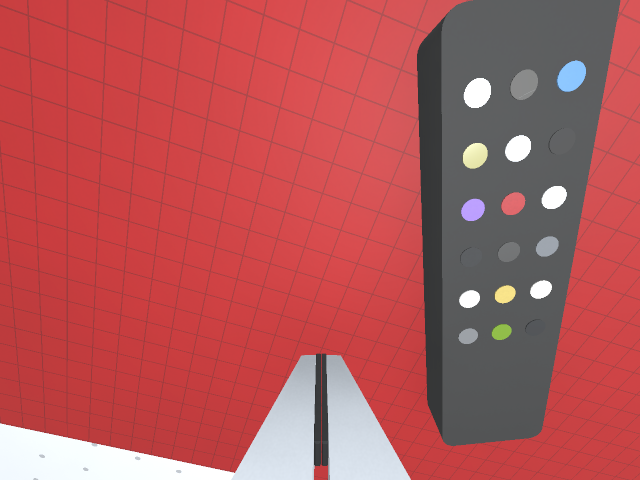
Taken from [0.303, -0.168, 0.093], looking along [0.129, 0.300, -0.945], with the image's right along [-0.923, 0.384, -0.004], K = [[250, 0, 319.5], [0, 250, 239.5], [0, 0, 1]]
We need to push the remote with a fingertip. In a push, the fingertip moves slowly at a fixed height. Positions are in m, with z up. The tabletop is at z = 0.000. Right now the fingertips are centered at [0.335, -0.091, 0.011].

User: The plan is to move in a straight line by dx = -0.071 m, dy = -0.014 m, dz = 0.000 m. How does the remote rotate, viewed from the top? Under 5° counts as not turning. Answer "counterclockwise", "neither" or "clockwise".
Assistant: neither
